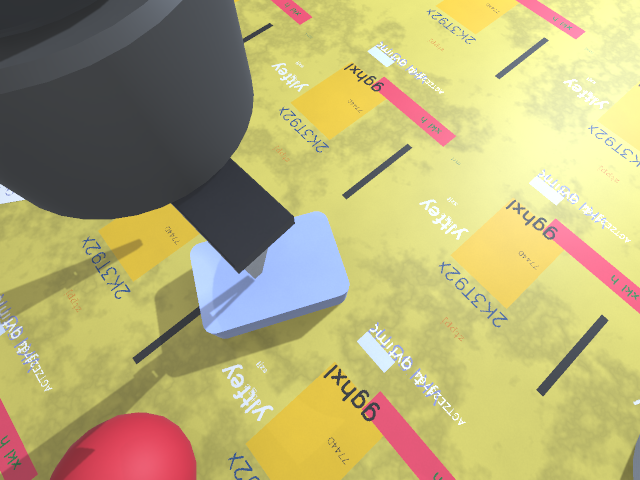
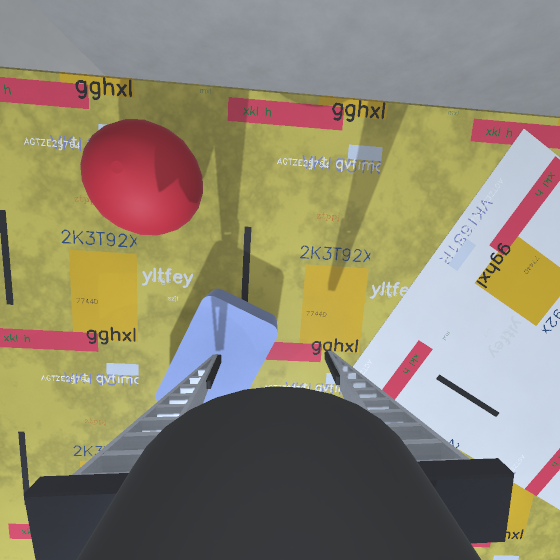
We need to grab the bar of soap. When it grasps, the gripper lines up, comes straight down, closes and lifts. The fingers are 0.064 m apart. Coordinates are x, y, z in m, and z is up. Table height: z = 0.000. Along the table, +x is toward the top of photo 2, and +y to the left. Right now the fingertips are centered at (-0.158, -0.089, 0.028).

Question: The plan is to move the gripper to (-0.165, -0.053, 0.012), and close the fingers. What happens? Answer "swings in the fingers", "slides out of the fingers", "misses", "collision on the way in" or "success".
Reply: success

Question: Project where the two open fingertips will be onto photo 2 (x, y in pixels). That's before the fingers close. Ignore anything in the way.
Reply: (172, 358) and (266, 355)

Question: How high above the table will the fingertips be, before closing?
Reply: 0.012 m

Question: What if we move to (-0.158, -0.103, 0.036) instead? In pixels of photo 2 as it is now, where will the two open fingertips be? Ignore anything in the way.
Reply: (242, 364) and (350, 361)

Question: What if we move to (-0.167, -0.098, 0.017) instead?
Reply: (238, 362) and (334, 360)

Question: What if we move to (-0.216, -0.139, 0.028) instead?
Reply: (301, 440) and (397, 436)

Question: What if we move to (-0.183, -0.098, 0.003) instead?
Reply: (241, 374) and (329, 372)

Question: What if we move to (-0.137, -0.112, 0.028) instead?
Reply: (258, 323) and (362, 321)

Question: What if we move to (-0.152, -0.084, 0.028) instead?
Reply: (213, 348) and (316, 345)

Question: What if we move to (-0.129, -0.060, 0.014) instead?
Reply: (179, 305) and (277, 303)
